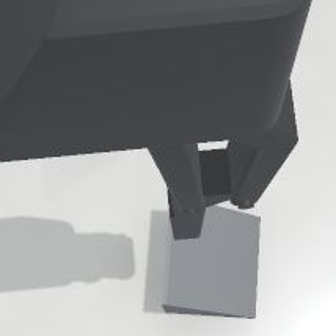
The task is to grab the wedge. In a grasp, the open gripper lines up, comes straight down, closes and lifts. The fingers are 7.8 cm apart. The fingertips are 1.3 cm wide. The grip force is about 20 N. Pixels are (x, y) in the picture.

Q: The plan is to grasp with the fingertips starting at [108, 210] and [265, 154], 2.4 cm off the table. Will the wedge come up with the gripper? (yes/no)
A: no
